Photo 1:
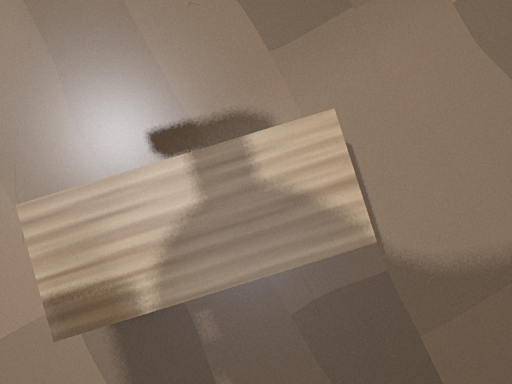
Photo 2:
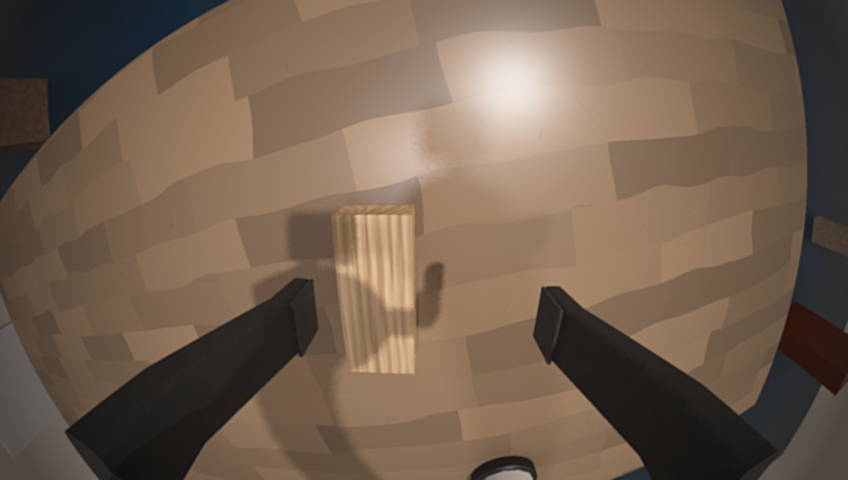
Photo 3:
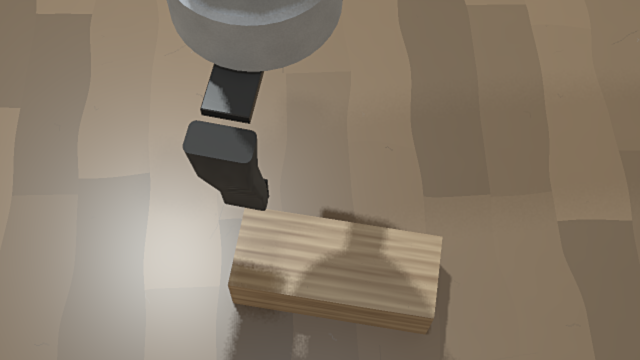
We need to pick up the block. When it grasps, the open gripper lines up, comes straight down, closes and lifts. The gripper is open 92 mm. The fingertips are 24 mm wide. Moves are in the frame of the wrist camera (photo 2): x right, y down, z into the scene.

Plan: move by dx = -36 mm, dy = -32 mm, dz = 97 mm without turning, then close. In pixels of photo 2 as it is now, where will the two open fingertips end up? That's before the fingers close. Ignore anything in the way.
[310, 232] and [439, 236]

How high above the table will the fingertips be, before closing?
46 mm

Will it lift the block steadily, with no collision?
No.

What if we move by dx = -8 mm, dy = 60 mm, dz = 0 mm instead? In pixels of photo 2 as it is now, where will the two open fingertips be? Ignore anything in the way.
[311, 427] and [509, 436]

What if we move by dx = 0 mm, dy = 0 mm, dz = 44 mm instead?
[341, 289] and [510, 294]
